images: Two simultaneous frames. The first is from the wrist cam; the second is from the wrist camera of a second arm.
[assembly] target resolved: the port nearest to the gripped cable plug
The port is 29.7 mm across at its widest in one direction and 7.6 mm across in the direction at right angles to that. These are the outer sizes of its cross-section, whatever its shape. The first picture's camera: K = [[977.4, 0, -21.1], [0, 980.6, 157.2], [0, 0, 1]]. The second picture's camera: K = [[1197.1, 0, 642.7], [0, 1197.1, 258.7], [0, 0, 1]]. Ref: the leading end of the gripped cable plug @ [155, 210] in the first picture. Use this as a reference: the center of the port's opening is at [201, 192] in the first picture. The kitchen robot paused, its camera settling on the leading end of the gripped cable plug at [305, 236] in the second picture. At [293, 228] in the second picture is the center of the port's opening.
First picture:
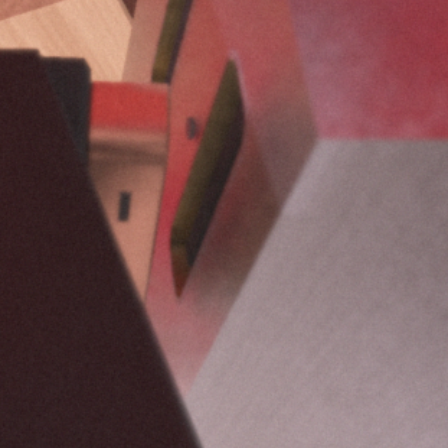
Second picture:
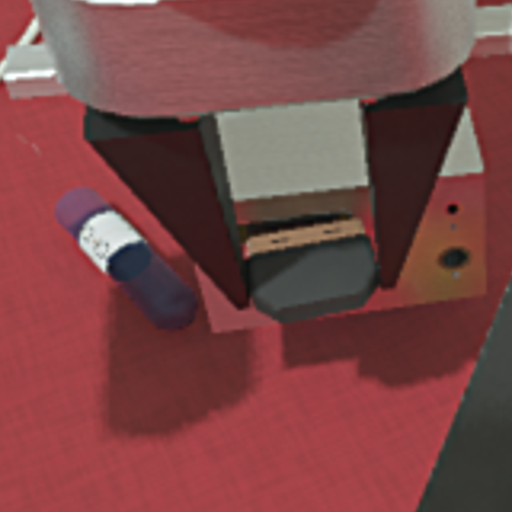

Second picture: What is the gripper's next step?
Swing the gripped cable plug's back end 5 degrees left and 6 degrees toward the camera, pivoting on its leading end. Shift the gripped cable plug 3 mm left. Then guide it straight in.
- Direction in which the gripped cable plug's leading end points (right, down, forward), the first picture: [0.99, 0.06, -0.13]
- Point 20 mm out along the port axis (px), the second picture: [298, 284]
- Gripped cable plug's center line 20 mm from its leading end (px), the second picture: [319, 297]
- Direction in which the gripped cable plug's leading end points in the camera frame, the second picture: [-0.32, -0.78, 0.54]
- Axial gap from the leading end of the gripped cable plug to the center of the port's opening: 3 mm
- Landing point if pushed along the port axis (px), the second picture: [304, 226]
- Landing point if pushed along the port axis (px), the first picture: [195, 210]

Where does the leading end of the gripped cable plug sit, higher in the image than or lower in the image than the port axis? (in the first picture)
Lower

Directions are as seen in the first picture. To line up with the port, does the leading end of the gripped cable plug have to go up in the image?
Yes

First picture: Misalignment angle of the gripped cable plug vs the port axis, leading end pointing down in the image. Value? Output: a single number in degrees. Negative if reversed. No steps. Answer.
4

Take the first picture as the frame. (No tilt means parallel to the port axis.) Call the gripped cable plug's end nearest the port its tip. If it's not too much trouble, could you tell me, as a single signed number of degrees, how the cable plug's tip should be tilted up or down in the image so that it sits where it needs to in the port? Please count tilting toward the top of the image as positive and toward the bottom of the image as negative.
+4°
